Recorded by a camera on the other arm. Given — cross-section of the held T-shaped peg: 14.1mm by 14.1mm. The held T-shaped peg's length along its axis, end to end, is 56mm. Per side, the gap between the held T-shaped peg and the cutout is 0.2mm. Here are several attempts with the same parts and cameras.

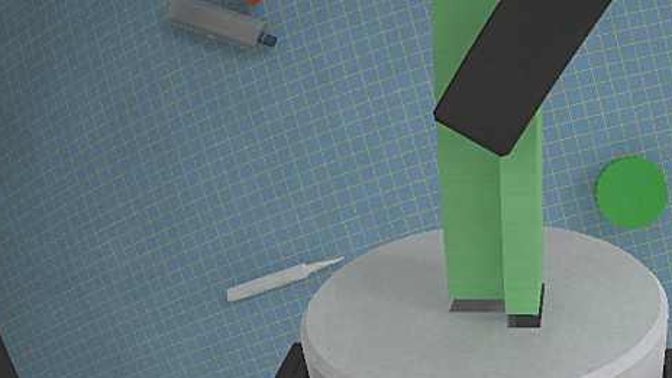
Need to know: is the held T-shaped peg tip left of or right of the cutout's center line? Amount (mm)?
0 mm

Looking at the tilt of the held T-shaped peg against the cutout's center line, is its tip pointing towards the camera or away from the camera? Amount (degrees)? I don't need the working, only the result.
0°

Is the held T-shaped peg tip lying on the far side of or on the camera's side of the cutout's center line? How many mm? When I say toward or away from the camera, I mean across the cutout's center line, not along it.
0 mm
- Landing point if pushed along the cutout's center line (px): [496, 304]
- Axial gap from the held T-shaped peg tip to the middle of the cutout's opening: 2 mm

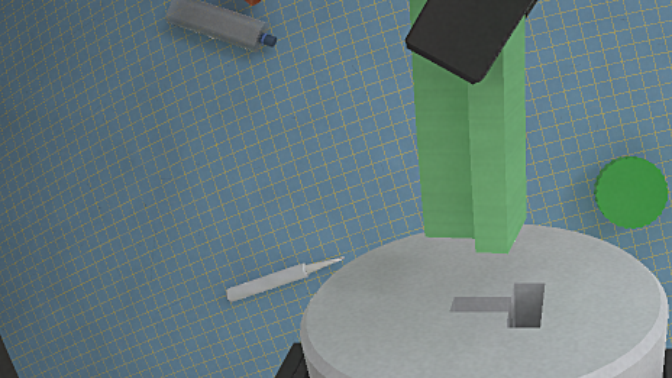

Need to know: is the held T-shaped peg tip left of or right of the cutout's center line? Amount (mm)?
Left, 3 mm

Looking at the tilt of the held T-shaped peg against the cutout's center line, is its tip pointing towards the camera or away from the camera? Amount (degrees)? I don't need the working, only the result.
0°

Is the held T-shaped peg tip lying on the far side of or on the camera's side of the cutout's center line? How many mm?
Far side, 3 mm
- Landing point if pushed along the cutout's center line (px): [477, 296]
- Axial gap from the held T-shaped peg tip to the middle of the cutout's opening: 11 mm

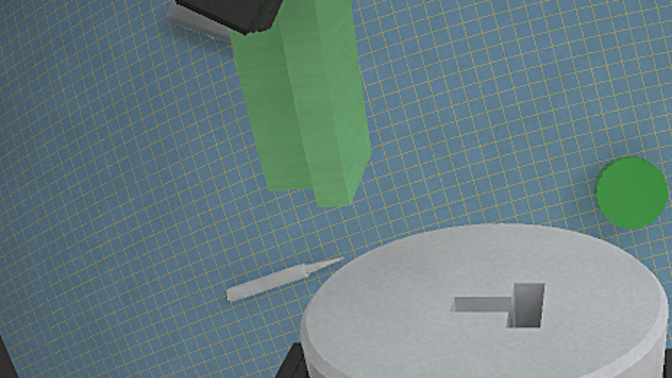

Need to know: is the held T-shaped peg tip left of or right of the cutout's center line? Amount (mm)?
Left, 25 mm

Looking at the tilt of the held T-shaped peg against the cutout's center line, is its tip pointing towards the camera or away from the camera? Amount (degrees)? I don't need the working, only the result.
Away, 14°
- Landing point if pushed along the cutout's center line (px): [337, 310]
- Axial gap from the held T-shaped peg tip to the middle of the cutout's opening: 22 mm

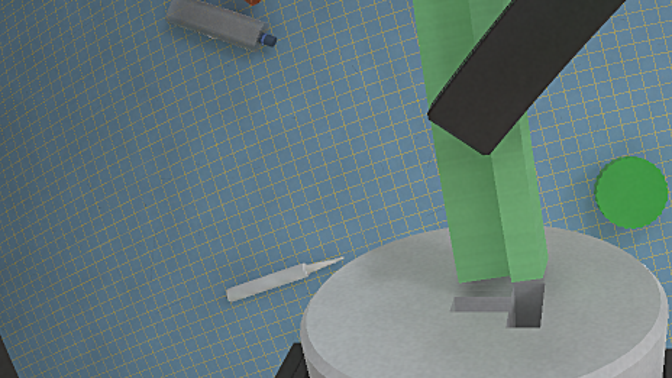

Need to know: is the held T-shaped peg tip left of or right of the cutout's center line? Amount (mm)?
Right, 1 mm

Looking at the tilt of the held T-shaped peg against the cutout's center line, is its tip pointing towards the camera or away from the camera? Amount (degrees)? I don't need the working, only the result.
Towards, 14°

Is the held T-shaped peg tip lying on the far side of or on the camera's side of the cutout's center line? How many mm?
Far side, 6 mm
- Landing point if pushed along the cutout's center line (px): [503, 286]
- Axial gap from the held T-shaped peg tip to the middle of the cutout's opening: 2 mm

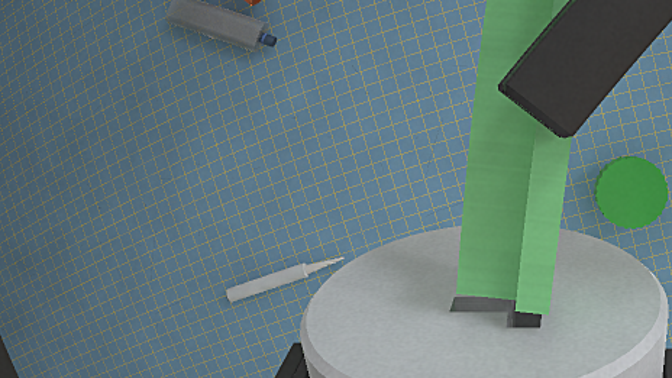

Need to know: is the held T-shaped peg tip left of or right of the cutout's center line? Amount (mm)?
Right, 1 mm

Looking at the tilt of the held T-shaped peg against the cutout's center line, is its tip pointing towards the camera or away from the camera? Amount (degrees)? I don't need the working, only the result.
Towards, 9°

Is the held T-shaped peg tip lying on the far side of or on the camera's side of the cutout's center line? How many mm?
Camera's side, 3 mm
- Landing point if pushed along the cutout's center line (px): [505, 312]
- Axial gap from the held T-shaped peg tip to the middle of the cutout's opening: 3 mm

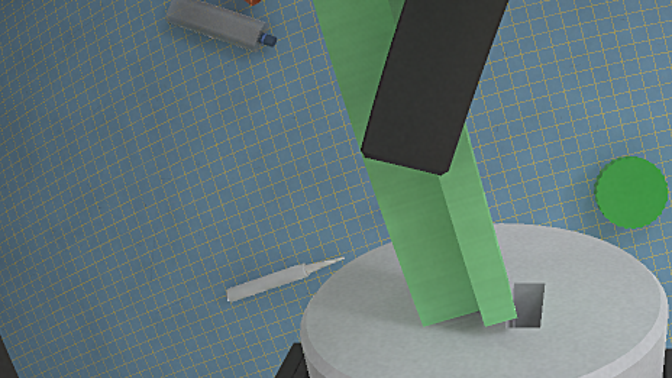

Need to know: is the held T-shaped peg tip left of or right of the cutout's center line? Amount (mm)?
Left, 5 mm

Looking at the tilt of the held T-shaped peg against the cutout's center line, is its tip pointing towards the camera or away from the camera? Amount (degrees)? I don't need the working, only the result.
Away, 2°

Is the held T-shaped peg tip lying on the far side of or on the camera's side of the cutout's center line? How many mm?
Camera's side, 3 mm
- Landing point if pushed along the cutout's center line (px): [467, 315]
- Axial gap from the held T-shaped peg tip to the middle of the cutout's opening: 2 mm

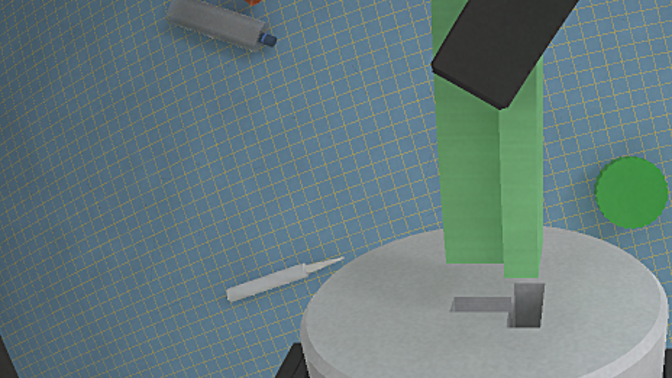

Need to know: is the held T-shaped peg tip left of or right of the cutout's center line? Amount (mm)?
0 mm

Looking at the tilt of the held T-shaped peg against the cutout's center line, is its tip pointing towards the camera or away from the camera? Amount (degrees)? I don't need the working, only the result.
0°

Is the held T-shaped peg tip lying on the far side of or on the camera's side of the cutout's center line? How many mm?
0 mm
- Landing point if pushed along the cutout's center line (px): [497, 304]
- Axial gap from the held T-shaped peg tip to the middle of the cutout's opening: 8 mm

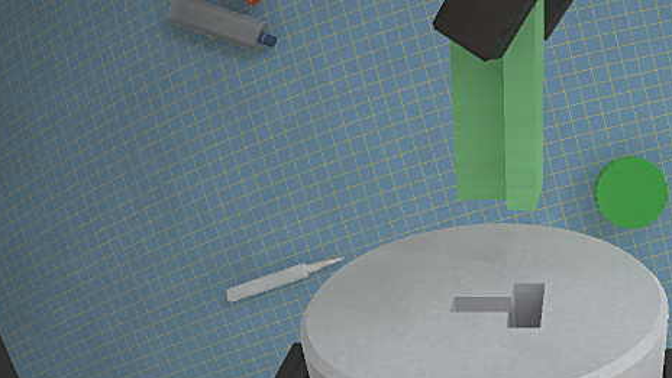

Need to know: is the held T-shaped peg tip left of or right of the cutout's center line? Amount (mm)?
Right, 1 mm

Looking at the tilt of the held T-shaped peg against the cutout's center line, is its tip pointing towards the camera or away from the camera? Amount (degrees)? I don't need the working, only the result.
0°

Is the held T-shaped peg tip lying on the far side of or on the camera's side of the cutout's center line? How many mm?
Far side, 19 mm
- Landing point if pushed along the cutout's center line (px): [501, 253]
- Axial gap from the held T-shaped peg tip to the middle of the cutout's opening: 11 mm
